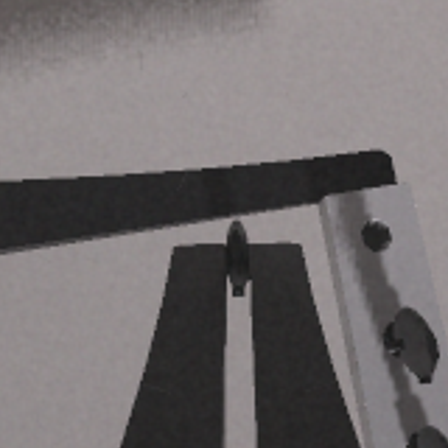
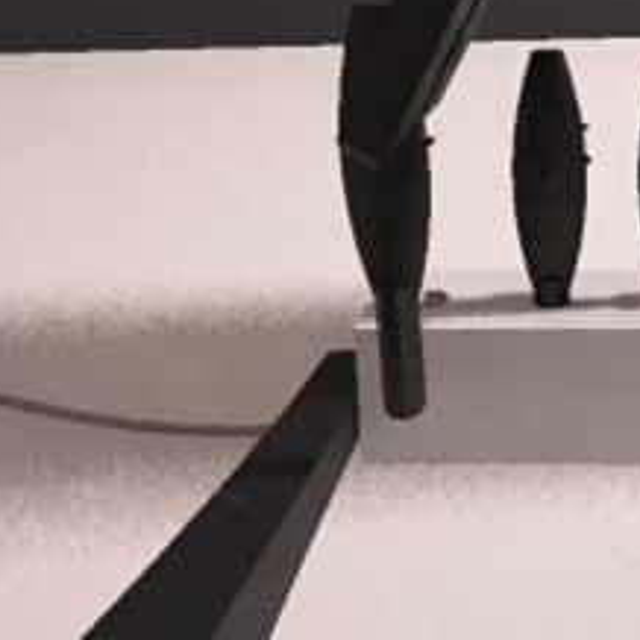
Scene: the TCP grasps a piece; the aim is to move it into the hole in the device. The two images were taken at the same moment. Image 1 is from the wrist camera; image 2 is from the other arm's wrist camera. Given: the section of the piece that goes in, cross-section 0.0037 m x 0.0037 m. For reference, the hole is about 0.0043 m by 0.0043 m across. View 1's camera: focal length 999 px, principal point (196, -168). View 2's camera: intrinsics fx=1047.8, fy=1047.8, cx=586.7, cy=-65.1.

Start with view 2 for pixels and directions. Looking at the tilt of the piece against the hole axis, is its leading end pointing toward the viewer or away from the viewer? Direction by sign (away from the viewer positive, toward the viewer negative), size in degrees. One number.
0
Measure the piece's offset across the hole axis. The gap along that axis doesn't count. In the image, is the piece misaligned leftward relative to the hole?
Yes
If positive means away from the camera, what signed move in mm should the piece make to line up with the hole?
+21.2 mm
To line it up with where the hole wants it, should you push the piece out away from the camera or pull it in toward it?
Push out
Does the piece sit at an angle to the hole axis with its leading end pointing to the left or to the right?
Right
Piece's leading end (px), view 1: (239, 270)
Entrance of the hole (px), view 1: (376, 235)
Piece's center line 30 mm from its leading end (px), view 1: (237, 252)
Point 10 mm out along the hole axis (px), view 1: (384, 231)
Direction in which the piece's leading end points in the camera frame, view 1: [0.05, 0.46, 0.88]
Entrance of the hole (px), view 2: (428, 298)
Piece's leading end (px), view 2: (405, 408)
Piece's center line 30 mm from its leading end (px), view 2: (379, 101)
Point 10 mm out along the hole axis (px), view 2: (425, 215)
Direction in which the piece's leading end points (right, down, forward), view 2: [0.05, 0.99, 0.15]
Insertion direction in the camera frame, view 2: [0.01, 0.99, 0.15]
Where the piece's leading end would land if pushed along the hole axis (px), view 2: (406, 410)
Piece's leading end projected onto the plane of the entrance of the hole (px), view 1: (239, 271)
